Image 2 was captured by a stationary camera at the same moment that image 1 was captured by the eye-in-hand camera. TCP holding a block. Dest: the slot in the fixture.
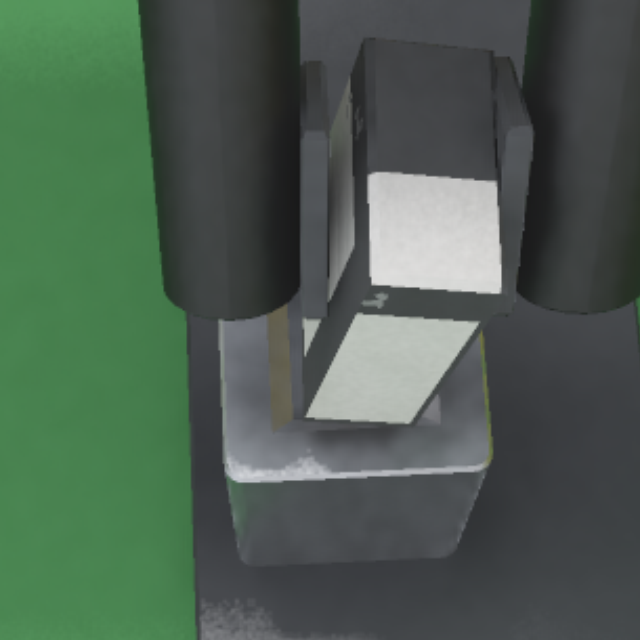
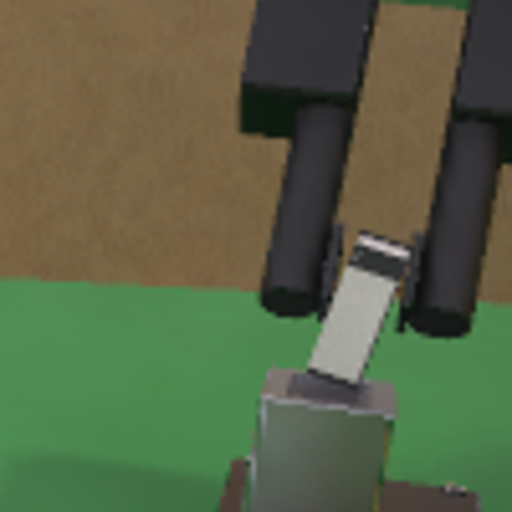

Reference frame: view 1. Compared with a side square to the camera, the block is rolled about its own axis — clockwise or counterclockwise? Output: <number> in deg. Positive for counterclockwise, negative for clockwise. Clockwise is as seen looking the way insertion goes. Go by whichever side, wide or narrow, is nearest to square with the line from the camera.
+25
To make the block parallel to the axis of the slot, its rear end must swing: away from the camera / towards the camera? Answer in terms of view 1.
towards
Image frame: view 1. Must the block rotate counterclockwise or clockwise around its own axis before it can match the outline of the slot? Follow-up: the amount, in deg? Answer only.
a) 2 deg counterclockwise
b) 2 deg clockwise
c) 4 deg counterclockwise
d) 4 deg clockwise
a
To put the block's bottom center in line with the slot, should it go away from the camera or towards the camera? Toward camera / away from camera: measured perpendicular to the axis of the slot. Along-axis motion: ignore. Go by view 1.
away
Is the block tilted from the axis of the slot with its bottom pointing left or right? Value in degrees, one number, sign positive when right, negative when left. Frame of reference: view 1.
-11
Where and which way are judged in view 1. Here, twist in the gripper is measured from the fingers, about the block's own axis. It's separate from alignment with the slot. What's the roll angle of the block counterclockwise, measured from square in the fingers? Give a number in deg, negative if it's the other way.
0
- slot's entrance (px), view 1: (348, 300)
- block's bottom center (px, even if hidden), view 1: (354, 323)
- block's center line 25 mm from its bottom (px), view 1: (431, 170)
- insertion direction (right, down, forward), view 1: [0.03, 0.23, 0.97]
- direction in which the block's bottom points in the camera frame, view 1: [-0.16, 0.24, 0.96]
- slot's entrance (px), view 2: (329, 389)
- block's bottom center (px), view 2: (333, 374)
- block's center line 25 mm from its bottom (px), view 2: (382, 249)
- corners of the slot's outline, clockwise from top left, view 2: (301, 375), (361, 384), (360, 404), (297, 395)
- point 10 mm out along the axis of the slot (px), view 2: (339, 338)
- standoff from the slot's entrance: 4 mm
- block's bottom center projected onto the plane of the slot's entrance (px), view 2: (330, 393)
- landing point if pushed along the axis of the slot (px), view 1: (353, 340)
